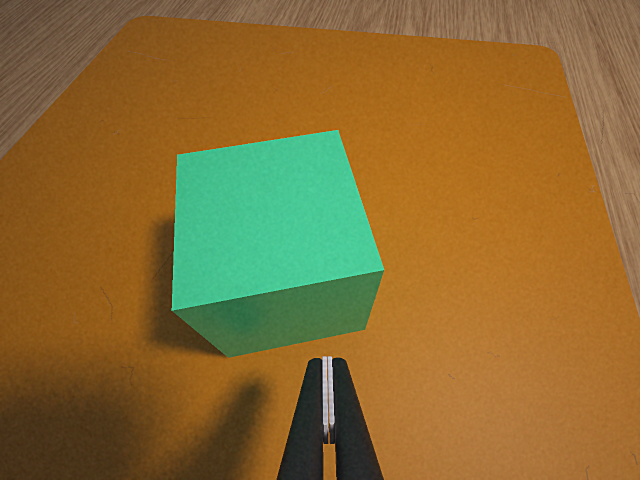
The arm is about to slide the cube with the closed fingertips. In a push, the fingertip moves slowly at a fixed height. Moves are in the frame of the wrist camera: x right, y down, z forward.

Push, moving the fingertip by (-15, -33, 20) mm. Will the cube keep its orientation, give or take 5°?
Yes.
